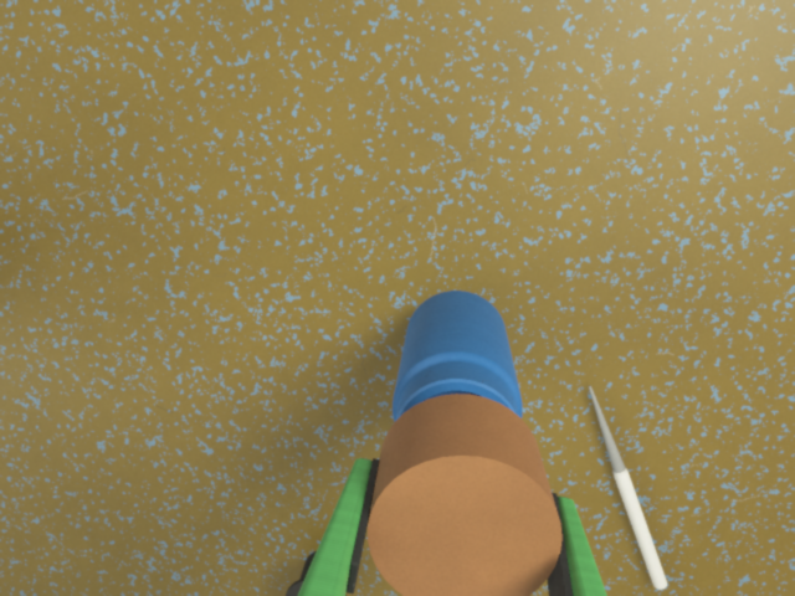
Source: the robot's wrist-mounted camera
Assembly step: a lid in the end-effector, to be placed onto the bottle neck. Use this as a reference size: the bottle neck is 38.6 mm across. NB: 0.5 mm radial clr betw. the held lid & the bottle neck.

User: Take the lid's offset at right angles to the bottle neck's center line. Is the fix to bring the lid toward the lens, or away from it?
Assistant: Away from the lens, 2.6 mm.
